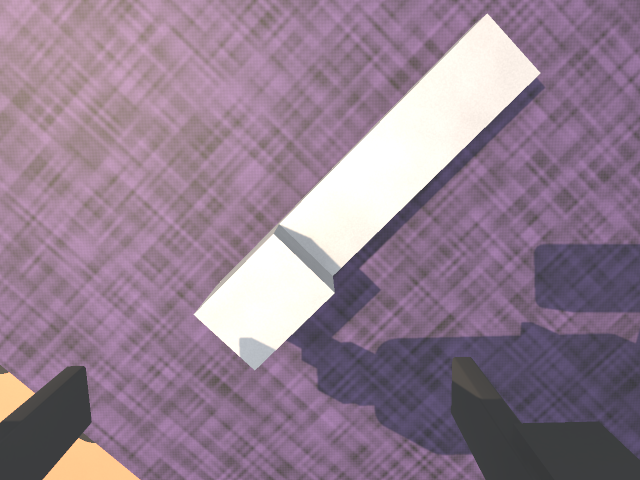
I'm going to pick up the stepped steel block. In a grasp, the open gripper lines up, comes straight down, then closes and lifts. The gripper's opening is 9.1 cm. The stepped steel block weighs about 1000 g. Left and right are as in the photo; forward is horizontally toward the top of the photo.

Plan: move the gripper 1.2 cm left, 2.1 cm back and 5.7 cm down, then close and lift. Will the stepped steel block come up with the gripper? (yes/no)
no
